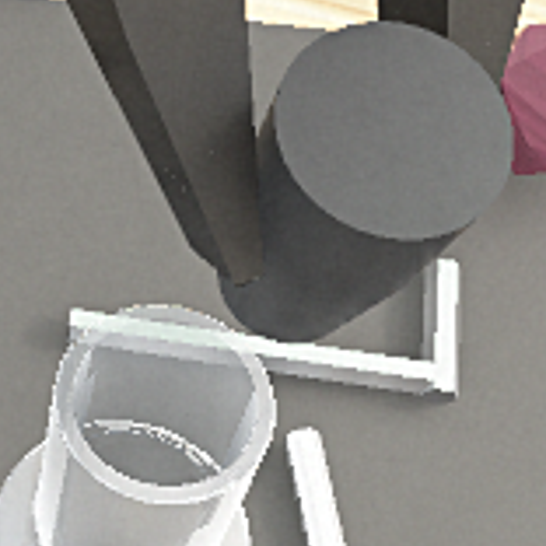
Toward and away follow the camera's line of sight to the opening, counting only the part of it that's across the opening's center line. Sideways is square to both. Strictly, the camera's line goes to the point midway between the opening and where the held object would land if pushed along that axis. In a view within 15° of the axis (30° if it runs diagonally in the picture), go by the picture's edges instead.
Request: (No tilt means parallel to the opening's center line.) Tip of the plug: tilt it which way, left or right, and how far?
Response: 6° to the right

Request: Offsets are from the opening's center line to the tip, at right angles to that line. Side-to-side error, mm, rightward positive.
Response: 9.8 mm

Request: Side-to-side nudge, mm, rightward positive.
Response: -9.8 mm

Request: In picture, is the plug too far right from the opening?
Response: Yes

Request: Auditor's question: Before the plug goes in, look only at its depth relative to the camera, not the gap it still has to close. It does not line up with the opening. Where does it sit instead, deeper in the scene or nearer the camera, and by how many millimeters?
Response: Deeper in the scene, 19.1 mm

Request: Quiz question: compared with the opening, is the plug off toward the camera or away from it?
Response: Away from it

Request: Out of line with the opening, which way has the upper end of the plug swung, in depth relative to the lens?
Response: Toward the lens

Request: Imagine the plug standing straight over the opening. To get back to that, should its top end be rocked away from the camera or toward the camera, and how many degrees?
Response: Away from the camera, 6 degrees.

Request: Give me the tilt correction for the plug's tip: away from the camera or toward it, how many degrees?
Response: Toward the camera, 6°
